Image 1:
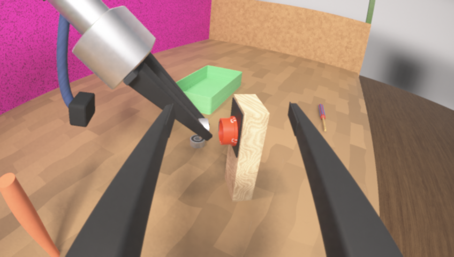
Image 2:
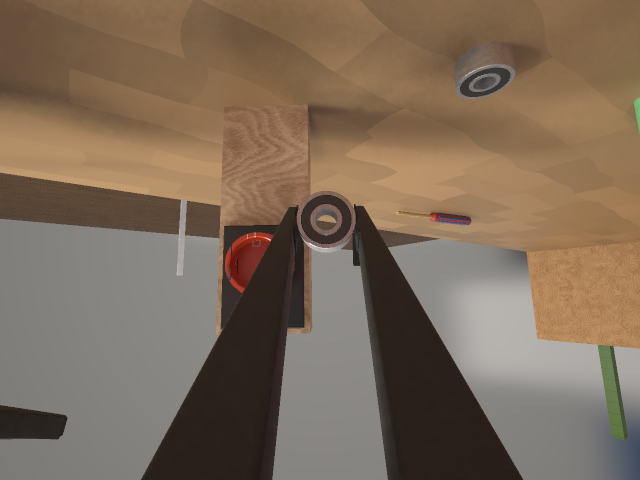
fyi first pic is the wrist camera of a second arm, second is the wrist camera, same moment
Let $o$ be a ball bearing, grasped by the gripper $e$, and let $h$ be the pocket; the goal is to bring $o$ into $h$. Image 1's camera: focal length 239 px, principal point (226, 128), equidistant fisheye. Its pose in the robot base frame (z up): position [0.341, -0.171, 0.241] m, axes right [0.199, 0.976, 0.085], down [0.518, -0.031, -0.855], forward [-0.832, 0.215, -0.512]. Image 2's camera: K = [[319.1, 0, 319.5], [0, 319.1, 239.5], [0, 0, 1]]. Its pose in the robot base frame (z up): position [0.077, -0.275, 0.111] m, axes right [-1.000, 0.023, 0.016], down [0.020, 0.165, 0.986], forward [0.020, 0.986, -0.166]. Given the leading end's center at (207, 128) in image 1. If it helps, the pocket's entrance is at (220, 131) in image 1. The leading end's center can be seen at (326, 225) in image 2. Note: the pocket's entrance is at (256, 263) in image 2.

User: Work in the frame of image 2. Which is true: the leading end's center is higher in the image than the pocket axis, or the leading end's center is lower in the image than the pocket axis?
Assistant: Higher

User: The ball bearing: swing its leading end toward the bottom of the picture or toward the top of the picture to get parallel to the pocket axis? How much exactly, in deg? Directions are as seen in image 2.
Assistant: Up, 1 deg

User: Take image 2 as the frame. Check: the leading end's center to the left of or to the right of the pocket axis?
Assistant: Right

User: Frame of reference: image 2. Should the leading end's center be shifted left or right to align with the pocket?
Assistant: Left
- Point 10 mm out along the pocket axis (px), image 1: (212, 131)
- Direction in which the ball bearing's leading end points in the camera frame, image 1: [0.98, -0.05, 0.21]
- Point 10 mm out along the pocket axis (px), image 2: (251, 261)
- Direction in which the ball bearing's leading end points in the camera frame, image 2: [0.02, 0.19, 0.98]
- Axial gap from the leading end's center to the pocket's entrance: 0.010 m
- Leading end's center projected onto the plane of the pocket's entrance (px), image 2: (326, 229)
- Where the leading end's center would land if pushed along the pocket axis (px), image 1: (215, 127)

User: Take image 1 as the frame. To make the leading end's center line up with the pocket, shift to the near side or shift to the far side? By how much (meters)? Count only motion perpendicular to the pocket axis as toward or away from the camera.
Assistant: Near side, 0.038 m

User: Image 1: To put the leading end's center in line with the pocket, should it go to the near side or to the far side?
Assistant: Near side
